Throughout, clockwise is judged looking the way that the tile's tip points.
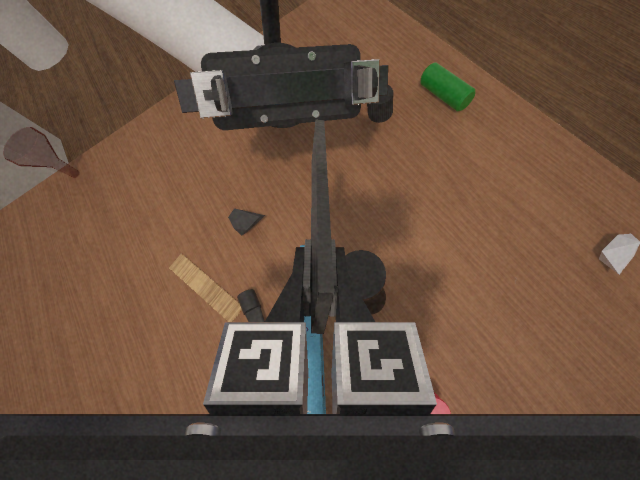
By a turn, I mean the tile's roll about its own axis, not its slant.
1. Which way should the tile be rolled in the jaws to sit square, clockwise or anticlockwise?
anticlockwise
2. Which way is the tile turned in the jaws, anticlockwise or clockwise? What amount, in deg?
5.8° clockwise
